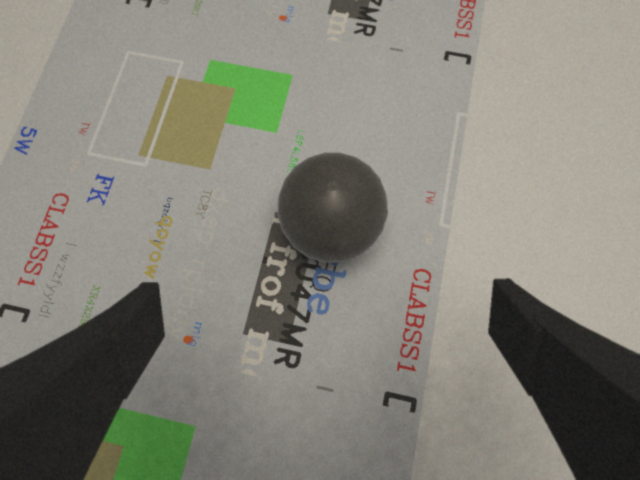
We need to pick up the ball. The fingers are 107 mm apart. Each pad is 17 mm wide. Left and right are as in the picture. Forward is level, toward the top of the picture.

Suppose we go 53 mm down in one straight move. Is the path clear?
Yes
